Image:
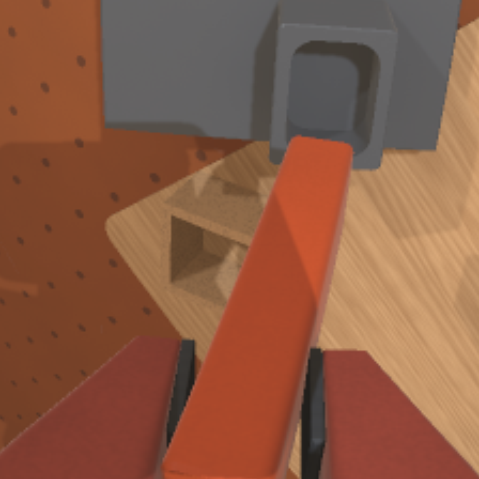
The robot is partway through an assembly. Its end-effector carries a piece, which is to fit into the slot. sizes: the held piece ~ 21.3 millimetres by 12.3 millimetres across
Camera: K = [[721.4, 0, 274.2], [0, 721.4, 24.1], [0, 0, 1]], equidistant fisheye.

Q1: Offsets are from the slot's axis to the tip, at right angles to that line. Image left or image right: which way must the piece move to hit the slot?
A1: Image right
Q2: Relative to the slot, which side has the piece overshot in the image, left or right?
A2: Left
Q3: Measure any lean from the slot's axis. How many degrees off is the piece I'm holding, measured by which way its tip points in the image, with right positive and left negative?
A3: 10°
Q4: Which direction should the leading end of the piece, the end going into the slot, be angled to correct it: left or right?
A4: left
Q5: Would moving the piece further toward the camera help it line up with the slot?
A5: Yes
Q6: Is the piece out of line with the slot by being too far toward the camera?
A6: No
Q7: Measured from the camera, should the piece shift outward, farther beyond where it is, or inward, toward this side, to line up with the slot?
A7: Inward
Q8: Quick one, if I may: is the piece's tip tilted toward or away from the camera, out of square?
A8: Away
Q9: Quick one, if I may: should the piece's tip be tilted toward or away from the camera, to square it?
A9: Toward
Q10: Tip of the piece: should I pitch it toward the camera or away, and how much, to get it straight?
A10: Toward, 2°
